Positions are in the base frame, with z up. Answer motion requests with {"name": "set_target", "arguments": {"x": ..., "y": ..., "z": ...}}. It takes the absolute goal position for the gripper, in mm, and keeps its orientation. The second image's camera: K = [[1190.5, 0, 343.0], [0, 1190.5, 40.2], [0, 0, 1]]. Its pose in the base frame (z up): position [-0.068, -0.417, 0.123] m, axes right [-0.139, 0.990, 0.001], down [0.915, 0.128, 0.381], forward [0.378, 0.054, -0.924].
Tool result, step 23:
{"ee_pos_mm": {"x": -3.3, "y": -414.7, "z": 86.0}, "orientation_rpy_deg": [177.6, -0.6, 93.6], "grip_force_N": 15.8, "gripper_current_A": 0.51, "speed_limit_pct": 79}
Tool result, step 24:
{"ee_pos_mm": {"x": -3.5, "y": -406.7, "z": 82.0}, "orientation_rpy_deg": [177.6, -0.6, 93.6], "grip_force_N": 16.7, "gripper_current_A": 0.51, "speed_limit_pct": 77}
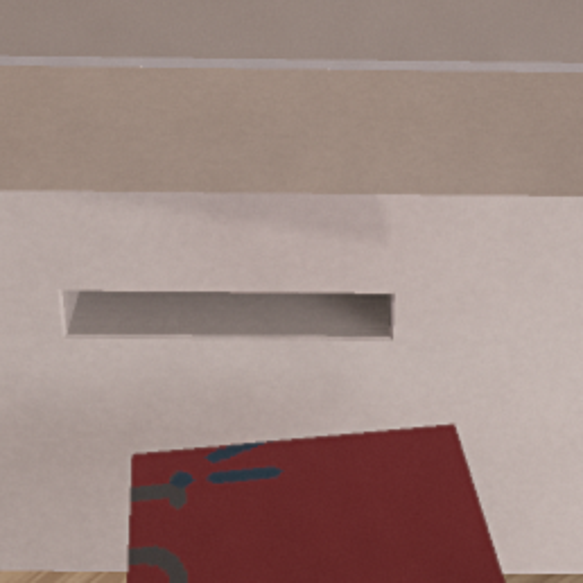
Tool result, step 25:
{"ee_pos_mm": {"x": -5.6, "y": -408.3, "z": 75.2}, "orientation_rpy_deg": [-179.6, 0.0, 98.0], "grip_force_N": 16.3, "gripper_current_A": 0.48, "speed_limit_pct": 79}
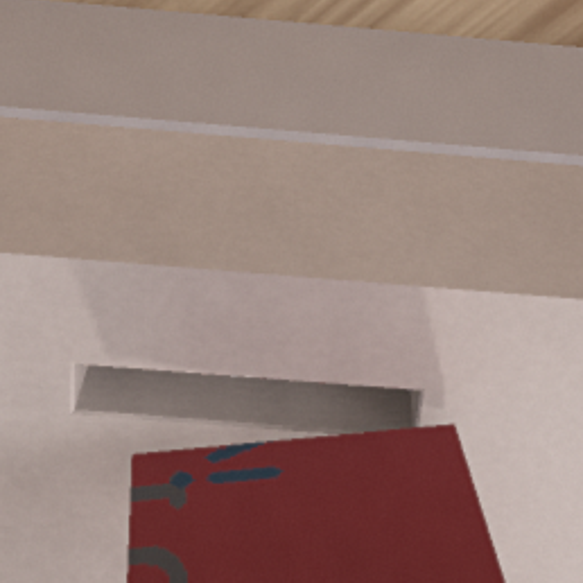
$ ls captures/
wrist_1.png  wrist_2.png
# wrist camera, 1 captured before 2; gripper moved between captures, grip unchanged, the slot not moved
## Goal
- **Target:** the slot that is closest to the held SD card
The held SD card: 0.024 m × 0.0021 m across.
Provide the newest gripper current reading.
0.48 A
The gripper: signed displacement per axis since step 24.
{"x": -2.1, "y": -1.6, "z": -6.8}
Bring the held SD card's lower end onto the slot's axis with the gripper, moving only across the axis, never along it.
{"name": "set_target", "arguments": {"x": -6.9, "y": -412.4, "z": 75.2}}
